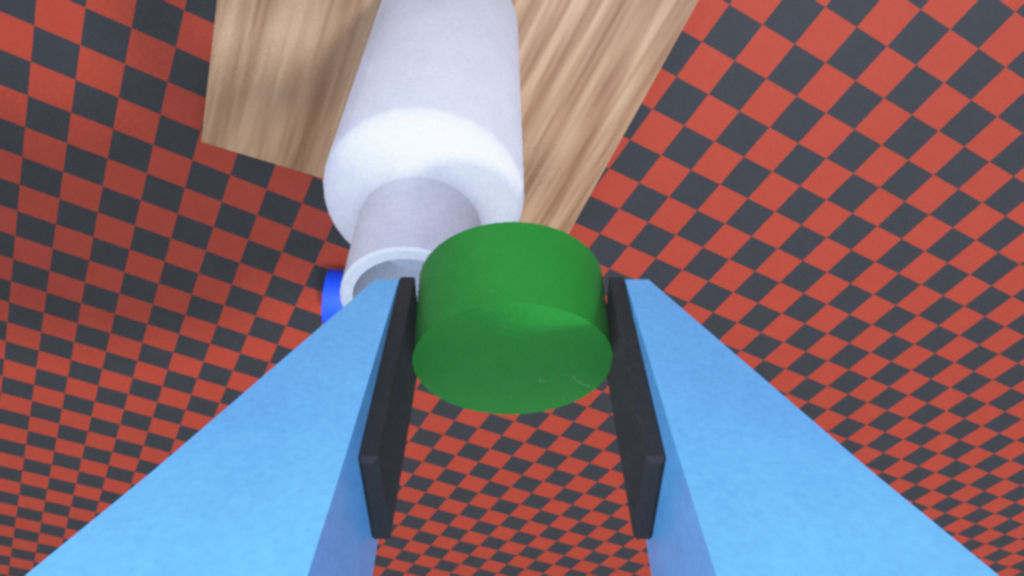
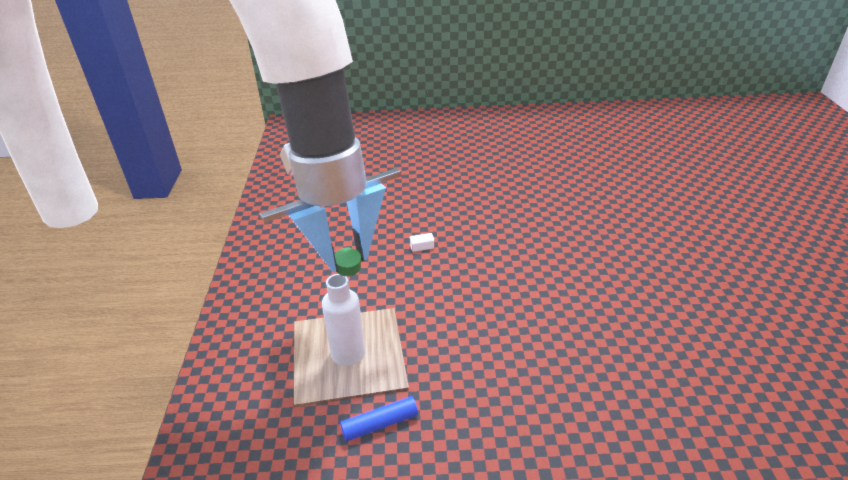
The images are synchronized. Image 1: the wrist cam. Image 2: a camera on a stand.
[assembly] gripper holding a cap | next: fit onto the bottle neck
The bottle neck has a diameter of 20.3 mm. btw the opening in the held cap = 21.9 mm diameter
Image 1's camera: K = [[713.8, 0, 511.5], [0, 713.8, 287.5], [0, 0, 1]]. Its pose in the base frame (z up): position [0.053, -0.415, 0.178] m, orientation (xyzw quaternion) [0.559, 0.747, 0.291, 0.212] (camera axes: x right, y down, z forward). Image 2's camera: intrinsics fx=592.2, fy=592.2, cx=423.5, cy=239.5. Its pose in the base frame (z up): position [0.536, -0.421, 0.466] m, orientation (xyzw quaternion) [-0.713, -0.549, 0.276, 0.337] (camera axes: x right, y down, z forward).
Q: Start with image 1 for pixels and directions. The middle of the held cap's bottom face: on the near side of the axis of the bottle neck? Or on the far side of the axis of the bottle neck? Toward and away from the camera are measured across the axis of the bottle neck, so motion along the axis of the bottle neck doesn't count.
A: near side

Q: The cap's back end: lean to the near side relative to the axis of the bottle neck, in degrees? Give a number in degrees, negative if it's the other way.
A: -8

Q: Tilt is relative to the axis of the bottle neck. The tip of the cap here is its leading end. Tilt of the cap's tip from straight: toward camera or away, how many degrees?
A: Toward, 8°

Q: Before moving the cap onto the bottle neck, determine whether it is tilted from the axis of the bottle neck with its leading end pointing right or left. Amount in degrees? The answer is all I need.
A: 1° left
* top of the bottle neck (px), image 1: [409, 302]
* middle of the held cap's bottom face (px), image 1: [510, 284]
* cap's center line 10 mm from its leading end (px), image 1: [512, 345]
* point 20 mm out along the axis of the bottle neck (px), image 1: [394, 411]
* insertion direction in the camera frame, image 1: [-0.01, -0.67, 0.74]
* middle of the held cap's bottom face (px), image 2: [347, 266]
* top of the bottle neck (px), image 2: [337, 281]
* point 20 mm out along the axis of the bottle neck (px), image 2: [334, 264]
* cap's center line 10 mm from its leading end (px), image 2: [347, 259]
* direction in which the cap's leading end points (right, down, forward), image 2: [-0.06, 0.70, 0.71]
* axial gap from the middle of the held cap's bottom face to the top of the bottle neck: 5 mm
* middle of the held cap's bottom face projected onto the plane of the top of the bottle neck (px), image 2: [348, 270]
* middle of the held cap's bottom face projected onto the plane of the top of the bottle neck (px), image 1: [510, 261]

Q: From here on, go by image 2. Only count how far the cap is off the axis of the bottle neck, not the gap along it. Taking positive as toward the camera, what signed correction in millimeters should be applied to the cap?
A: +12 mm

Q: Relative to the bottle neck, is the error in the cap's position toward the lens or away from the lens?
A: Away from the lens

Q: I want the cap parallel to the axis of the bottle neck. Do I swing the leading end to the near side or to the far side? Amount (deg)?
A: 8° to the near side

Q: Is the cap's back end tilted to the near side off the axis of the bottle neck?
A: yes
